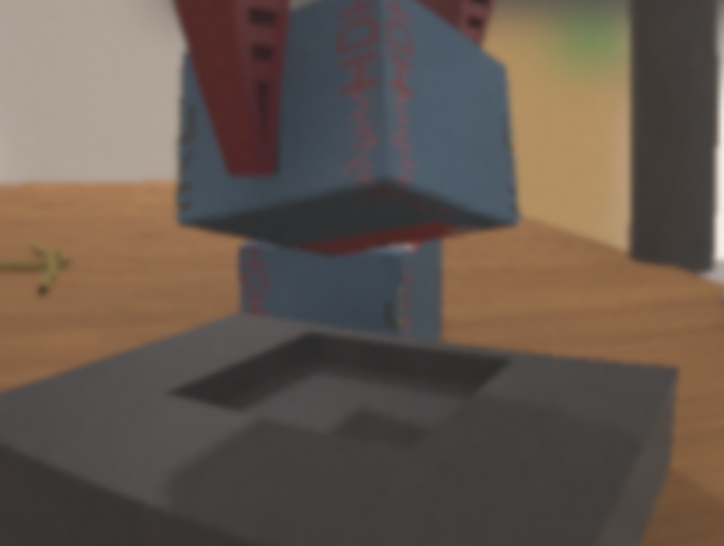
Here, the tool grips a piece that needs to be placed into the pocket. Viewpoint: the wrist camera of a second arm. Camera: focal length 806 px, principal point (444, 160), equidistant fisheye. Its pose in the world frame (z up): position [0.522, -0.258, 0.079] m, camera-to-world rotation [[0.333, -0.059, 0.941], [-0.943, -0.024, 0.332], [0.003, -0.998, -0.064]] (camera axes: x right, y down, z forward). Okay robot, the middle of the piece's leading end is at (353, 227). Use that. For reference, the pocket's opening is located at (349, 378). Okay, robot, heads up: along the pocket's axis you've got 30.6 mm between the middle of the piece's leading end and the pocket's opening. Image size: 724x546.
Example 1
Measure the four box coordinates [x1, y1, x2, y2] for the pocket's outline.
[164, 331, 515, 449]
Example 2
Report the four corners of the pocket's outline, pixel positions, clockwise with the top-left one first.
(164, 393), (310, 331), (515, 358), (409, 449)
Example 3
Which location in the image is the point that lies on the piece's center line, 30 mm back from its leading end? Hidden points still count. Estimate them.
(349, 90)
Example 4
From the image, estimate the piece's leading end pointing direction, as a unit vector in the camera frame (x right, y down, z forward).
[0.06, 0.96, -0.28]
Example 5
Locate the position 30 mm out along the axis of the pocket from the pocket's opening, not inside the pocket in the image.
(346, 234)
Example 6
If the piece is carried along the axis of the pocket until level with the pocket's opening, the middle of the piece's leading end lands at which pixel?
(356, 370)
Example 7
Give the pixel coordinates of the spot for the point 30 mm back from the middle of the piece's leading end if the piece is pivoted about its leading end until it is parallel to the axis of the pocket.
(353, 79)
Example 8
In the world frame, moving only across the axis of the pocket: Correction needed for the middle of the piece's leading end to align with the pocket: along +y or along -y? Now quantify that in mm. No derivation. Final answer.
-y, 0.9 mm
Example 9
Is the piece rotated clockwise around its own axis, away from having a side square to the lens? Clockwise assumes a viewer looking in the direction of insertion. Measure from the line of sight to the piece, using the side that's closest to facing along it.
yes
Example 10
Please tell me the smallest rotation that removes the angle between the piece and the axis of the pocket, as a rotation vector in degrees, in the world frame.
[10, -18, 0]
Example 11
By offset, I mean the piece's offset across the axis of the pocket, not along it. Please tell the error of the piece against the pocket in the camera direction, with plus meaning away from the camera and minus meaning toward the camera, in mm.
+5.4 mm
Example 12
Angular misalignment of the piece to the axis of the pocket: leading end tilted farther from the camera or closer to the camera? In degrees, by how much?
closer, 20°
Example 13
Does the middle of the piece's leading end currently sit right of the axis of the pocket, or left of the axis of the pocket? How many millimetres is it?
right, 1.6 mm
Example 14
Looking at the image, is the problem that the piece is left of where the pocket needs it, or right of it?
It's right of it.
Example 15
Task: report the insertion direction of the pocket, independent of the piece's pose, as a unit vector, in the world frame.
[0.00, 0.00, -1.00]
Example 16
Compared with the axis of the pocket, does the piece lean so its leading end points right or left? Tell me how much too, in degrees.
right, 1°
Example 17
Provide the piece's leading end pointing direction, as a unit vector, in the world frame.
[-0.30, -0.17, -0.94]
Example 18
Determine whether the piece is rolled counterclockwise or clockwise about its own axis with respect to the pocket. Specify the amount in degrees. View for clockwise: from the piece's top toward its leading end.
clockwise, 6°
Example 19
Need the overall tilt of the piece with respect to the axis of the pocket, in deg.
20°
